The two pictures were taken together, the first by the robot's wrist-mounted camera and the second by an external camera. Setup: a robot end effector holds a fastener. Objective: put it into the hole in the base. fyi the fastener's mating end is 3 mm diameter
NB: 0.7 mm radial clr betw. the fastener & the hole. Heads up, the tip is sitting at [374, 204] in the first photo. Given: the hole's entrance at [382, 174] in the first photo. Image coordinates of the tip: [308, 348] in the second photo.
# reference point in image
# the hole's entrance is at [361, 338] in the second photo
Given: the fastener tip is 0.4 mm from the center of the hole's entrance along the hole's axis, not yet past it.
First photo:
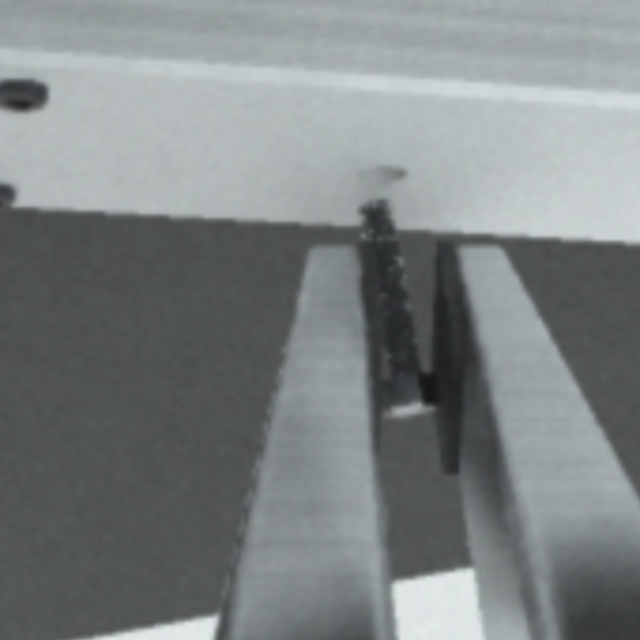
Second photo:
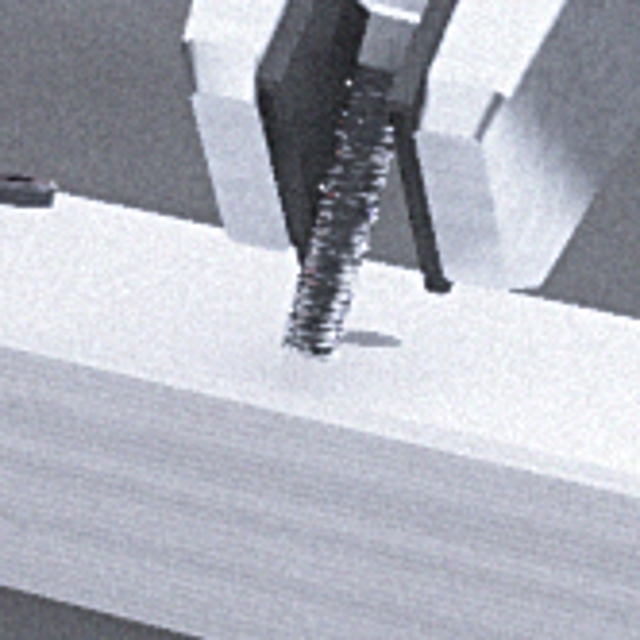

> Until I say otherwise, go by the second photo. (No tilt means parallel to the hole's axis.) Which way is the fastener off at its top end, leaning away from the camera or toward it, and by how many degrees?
Toward the camera, 8°
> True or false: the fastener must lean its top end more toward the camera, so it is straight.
False
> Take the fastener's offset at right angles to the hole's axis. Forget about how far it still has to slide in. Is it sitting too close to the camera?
Yes
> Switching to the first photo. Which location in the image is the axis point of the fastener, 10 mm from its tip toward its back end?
[395, 317]
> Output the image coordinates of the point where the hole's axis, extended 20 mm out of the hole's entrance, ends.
[385, 412]
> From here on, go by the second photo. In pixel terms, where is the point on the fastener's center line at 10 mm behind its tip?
[360, 157]
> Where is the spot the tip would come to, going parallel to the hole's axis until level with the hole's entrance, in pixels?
[307, 356]
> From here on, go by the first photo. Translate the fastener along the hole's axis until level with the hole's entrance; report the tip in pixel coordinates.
[374, 199]
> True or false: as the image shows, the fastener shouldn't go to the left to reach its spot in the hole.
True
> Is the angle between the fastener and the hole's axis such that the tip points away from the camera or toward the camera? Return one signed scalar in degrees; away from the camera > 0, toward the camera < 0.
-5
